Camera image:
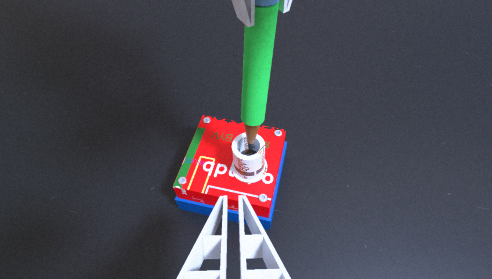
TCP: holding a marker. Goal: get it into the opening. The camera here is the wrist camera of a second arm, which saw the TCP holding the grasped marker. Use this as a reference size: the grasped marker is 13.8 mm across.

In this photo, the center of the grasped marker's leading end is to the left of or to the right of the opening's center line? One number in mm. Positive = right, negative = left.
0.9
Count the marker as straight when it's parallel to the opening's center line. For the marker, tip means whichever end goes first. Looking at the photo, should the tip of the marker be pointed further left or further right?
It should be pointed further right.
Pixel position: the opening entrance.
[248, 145]
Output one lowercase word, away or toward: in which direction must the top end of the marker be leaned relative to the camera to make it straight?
toward
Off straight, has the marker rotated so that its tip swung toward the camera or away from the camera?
Toward the camera
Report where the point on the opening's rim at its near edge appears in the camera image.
[248, 155]
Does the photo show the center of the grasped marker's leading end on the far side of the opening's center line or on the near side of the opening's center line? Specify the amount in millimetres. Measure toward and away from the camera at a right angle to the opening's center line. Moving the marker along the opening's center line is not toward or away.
2.7 mm to the near side
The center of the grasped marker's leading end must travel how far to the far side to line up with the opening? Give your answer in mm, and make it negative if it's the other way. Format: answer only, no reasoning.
2.7
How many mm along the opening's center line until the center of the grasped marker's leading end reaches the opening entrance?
0.2 mm
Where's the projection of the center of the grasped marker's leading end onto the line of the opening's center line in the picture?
[248, 145]
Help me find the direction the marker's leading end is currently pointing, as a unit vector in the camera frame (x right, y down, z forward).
[-0.04, 0.66, 0.75]
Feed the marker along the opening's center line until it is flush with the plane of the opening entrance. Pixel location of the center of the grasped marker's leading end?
[250, 149]
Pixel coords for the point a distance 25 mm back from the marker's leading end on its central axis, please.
[252, 122]
